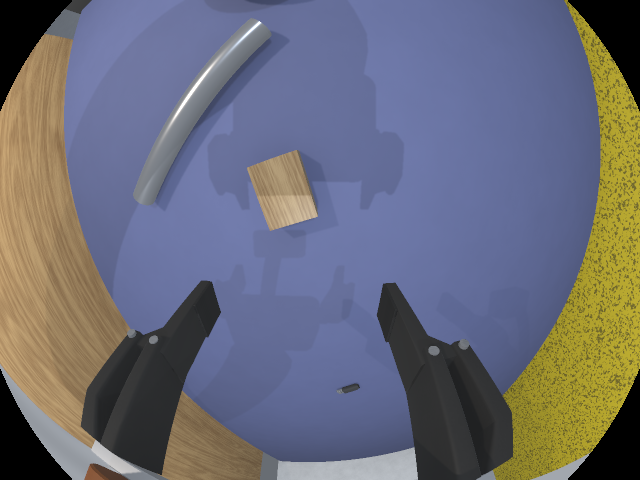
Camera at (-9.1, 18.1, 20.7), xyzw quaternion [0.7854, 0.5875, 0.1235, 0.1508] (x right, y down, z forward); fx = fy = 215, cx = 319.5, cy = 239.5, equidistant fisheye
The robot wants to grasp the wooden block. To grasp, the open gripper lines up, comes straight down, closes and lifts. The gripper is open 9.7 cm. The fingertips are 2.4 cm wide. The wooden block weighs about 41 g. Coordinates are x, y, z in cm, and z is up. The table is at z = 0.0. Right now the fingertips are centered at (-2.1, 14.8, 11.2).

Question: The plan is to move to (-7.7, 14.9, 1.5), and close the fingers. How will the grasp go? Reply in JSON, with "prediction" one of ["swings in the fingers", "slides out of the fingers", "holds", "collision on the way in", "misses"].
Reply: {"prediction": "holds"}

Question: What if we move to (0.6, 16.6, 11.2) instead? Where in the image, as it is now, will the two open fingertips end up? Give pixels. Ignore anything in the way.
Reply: (259, 324) and (409, 321)

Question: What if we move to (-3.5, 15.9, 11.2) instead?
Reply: (220, 274) and (395, 275)

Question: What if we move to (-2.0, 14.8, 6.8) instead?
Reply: (238, 263) and (365, 264)
